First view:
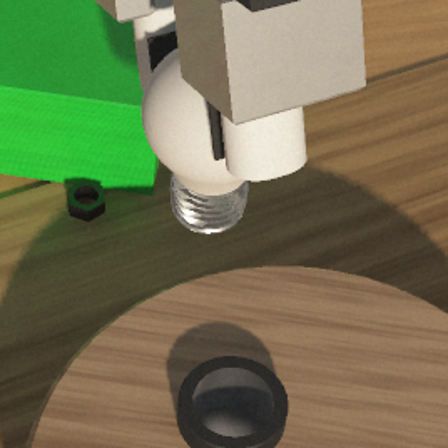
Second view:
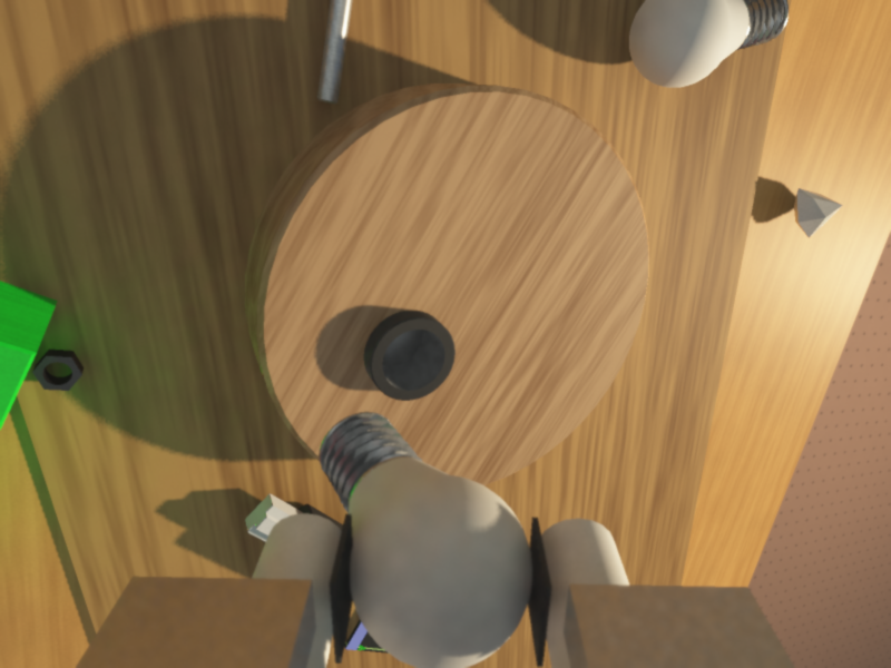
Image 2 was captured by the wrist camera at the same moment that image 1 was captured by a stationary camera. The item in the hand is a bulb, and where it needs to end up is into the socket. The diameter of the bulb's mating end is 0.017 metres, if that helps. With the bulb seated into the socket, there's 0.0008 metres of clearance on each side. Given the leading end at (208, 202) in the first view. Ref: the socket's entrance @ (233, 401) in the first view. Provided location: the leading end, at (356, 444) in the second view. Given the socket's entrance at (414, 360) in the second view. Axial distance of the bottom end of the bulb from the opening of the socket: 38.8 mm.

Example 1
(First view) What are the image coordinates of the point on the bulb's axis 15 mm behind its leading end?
(210, 166)
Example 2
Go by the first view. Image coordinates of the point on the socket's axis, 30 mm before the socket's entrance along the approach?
(245, 326)
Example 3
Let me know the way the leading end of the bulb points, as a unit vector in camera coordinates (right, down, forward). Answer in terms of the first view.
[-0.09, 0.53, 0.84]
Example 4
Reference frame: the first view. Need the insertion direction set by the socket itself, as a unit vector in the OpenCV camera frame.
[-0.12, 0.65, 0.75]
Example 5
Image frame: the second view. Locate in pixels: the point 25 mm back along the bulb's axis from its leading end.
(411, 524)
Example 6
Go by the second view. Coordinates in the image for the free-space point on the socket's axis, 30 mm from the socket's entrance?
(459, 411)
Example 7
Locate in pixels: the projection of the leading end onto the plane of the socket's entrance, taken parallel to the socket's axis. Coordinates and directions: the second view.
(314, 367)
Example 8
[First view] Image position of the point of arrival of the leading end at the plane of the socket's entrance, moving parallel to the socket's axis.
(196, 305)
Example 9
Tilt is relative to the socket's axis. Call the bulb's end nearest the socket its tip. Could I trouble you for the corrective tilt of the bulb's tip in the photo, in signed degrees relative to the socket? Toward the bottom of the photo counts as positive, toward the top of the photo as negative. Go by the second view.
+5°
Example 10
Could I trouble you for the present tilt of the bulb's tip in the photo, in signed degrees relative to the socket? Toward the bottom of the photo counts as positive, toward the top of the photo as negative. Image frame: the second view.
-5°
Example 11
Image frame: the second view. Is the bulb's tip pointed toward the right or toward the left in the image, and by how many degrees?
Toward the left, 6°
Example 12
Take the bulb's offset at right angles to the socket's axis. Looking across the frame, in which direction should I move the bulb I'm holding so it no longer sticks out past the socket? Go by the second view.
To the right.
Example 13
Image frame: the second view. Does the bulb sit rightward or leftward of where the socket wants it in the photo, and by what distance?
Leftward, 27.6 mm
